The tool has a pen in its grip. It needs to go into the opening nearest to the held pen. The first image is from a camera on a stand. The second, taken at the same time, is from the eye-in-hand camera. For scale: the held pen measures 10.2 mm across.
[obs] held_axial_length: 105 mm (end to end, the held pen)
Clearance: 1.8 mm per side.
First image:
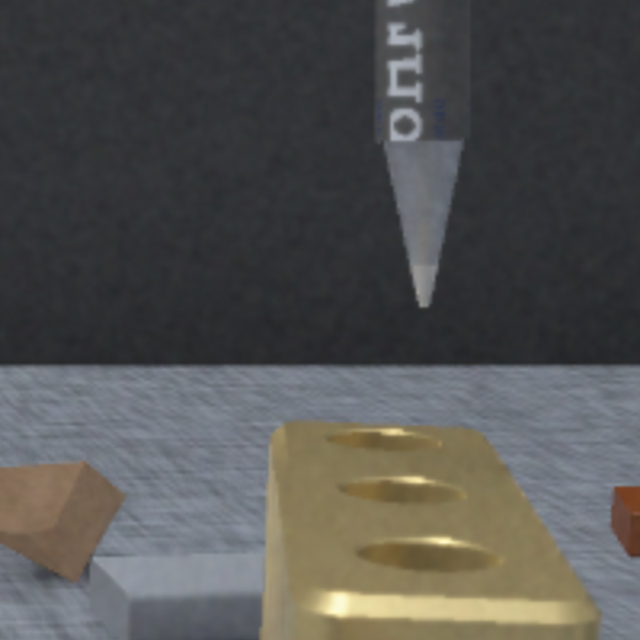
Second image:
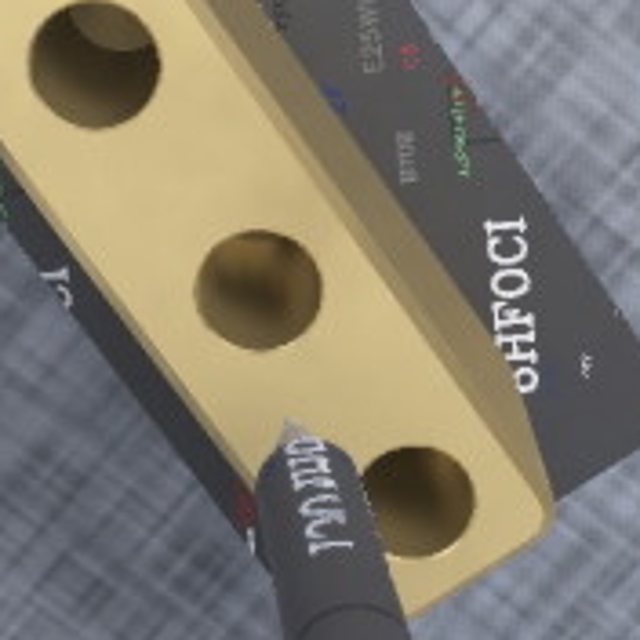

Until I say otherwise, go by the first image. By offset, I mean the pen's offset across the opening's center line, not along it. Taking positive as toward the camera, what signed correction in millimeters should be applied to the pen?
+8.8 mm
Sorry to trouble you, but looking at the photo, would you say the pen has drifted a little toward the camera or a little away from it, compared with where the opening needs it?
away
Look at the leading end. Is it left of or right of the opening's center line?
Right
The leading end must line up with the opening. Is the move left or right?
Left
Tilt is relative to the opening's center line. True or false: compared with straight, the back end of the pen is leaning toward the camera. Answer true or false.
false
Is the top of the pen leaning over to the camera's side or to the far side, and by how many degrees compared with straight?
To the far side, 3 degrees.
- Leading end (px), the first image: (424, 306)
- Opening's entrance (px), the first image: (402, 490)
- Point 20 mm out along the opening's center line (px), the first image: (414, 306)
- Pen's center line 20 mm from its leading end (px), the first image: (423, 120)
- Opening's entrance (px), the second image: (259, 292)
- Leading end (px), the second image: (290, 421)
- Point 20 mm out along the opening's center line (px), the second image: (258, 350)
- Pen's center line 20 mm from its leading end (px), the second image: (310, 496)
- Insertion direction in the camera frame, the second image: [-0.03, -0.28, 0.96]
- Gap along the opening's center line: 19.1 mm
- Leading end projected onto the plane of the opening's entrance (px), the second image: (289, 361)
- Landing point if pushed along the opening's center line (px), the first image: (413, 475)
